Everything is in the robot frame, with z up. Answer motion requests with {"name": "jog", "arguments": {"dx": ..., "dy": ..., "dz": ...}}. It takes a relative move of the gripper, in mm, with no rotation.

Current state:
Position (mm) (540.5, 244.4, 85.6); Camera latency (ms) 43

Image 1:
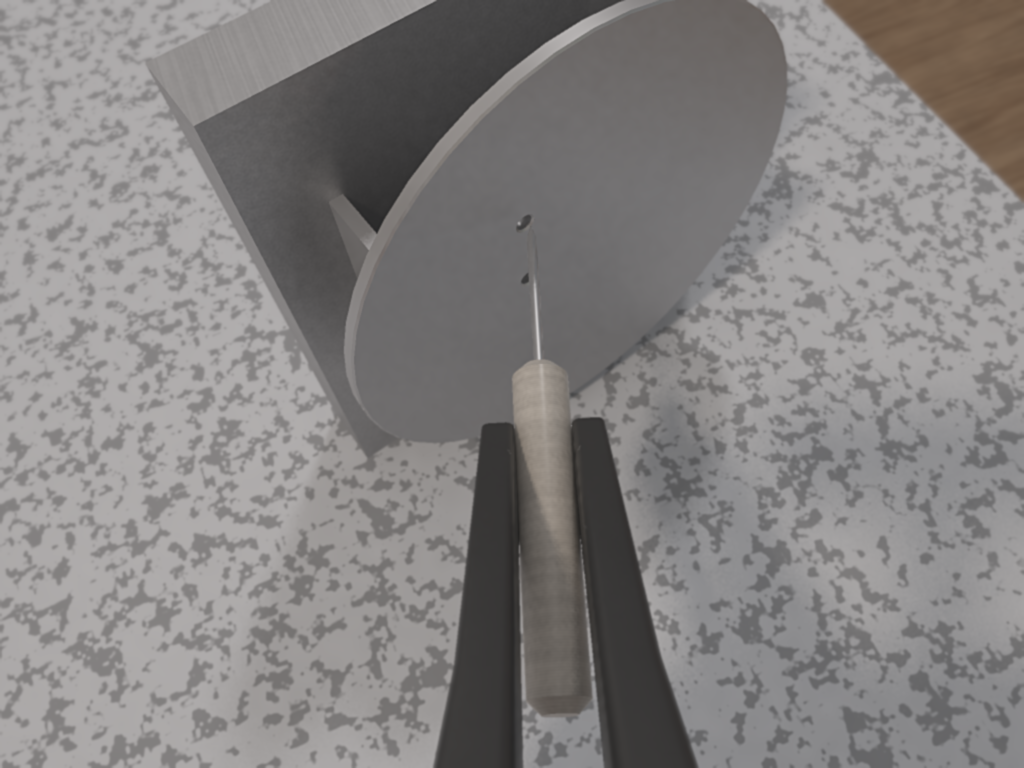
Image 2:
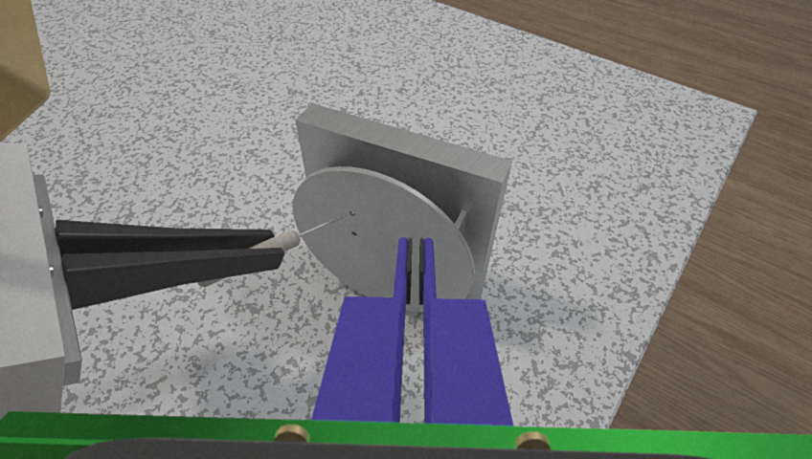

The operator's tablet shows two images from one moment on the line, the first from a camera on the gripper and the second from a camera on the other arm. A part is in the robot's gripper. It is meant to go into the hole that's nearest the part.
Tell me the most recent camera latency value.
43 ms

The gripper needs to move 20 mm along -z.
{"name": "jog", "arguments": {"dx": 0.0, "dy": 0.0, "dz": -20.0}}
